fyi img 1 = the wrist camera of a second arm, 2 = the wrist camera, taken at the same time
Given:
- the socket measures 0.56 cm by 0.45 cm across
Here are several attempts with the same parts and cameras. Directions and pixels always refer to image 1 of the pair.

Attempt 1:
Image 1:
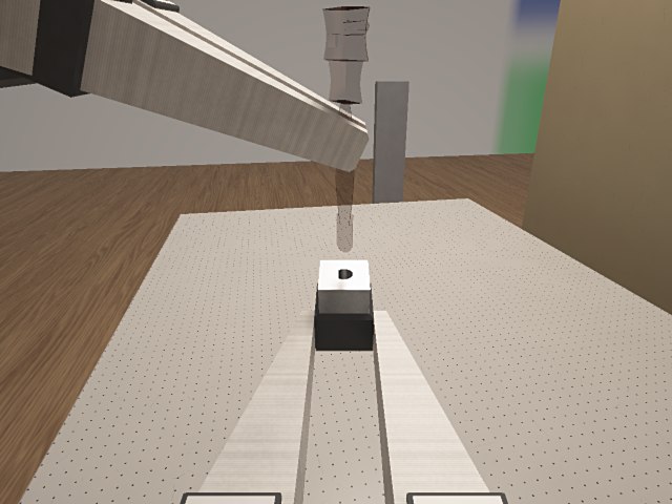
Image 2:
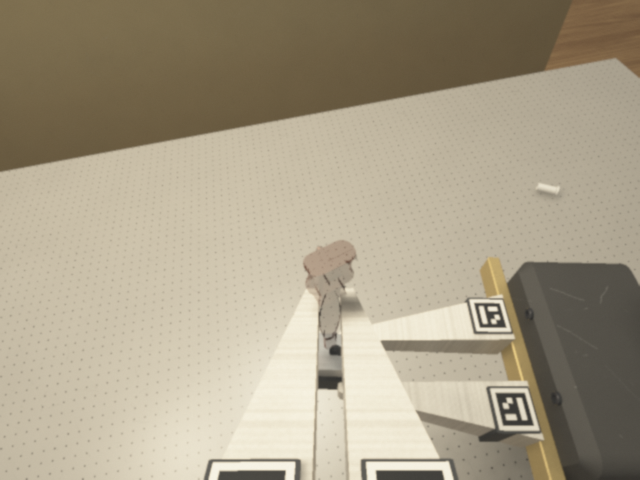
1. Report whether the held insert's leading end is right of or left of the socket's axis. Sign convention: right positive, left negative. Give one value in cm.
0.00
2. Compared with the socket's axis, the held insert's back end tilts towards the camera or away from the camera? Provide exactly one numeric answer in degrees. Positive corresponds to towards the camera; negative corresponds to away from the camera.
-6

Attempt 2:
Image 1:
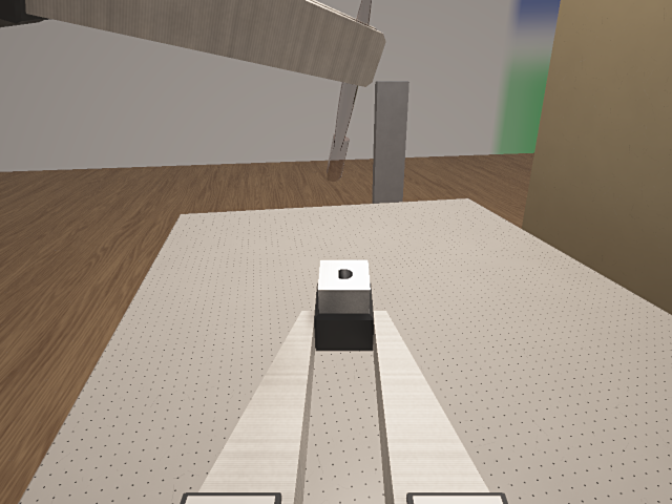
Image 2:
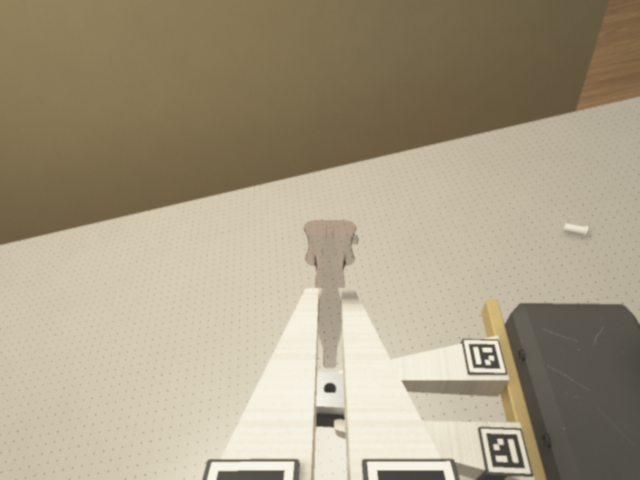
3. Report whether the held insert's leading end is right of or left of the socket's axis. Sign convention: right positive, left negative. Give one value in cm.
-0.32
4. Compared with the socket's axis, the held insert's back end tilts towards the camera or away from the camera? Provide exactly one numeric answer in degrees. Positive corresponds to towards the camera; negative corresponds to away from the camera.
-1

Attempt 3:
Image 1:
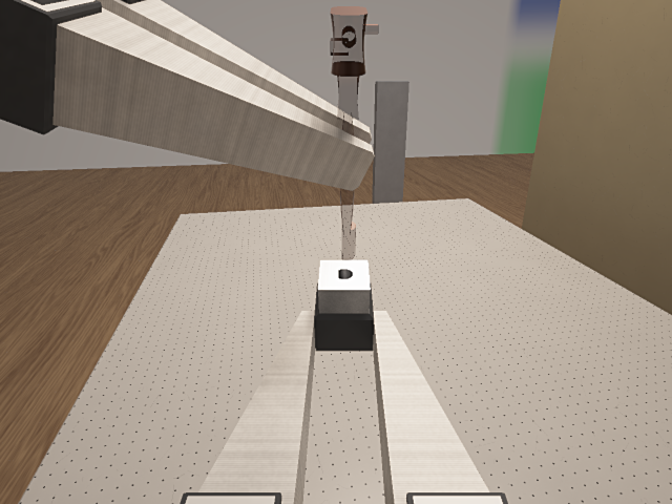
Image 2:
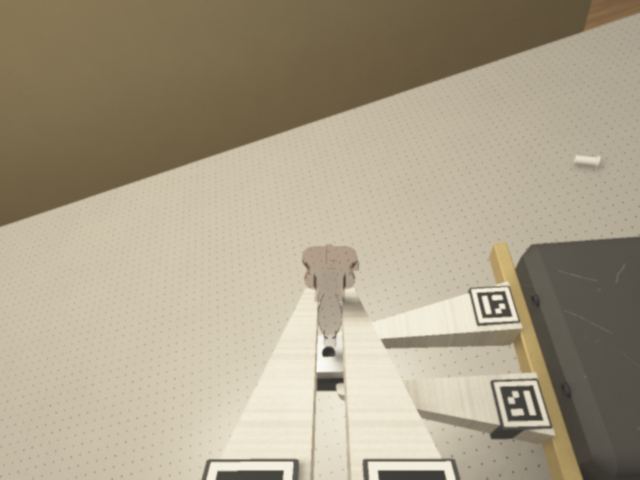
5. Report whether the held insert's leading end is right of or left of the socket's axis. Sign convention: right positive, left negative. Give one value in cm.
0.07
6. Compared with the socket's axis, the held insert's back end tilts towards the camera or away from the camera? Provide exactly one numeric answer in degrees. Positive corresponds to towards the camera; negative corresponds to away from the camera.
3

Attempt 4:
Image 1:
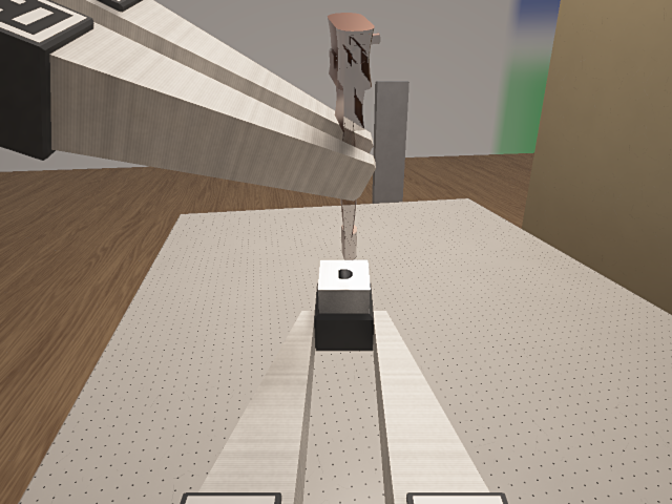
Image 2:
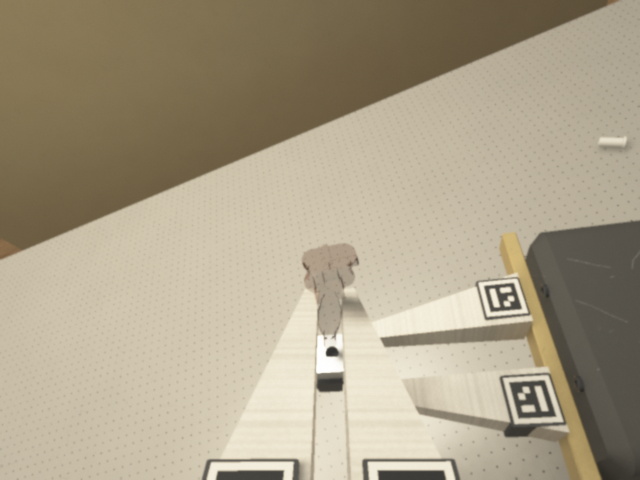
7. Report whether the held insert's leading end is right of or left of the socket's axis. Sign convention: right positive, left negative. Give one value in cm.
0.11
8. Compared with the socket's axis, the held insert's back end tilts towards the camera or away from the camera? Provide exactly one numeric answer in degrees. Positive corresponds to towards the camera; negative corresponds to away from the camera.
9
